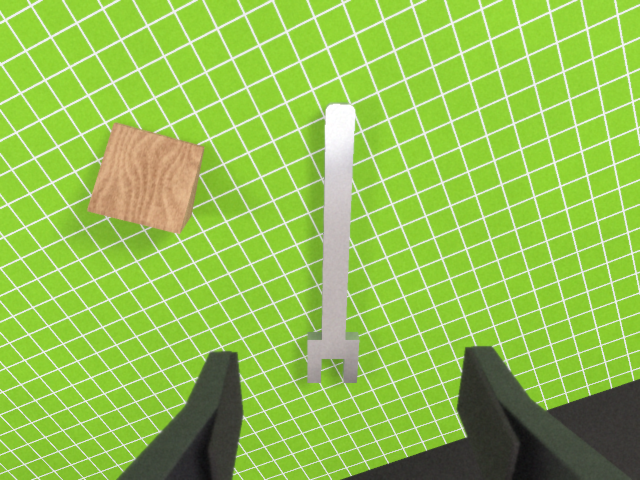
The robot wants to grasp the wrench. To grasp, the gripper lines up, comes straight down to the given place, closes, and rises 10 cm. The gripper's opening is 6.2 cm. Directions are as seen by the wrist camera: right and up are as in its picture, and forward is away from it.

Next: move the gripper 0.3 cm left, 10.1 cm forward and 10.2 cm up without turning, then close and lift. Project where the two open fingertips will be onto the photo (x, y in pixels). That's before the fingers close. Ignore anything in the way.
(268, 114) and (393, 113)

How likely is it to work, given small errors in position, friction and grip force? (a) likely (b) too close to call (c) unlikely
a
